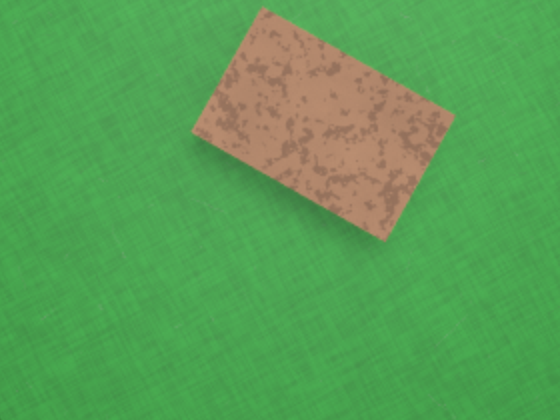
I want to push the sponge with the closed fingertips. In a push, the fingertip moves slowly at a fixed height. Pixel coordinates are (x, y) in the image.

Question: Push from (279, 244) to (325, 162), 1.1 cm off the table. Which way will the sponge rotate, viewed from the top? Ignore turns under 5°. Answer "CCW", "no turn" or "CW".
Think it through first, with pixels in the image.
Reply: In the image, it goes mostly up.
The center of mass is at (321, 123).
The push's line passes right of the center of mass.
Pushing up, right of the center of mass, turns it counterclockwise.
Answer: CCW
